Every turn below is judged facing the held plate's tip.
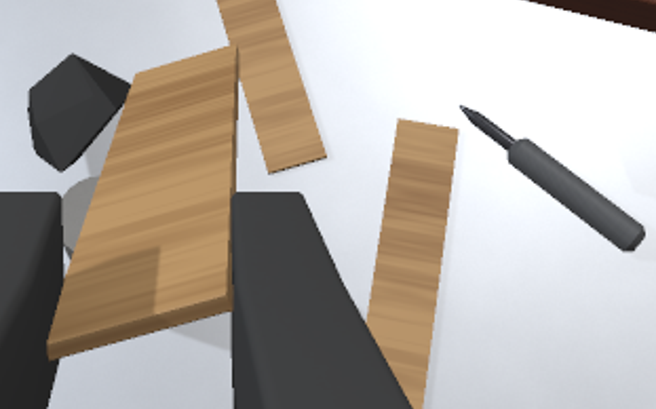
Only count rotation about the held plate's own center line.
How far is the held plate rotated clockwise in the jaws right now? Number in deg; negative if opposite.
18
